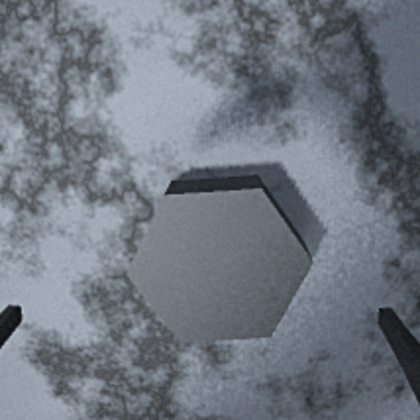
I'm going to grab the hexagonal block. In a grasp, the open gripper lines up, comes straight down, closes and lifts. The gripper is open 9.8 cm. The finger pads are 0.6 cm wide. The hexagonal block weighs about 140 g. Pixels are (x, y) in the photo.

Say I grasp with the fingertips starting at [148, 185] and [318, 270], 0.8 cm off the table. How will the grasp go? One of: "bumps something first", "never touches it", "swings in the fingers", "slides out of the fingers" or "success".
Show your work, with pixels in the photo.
Way in: clear.
The fingers overlap it by 2.2 cm from their tips.
Width at the pads: 7.6 cm
Once gripped, the pads press on it head-on.
Weight: about 140 g
Center of mass: [219, 259], 1.5 cm horizontally from the middle of where it's gripped
The pads can hold that.
Answer: success
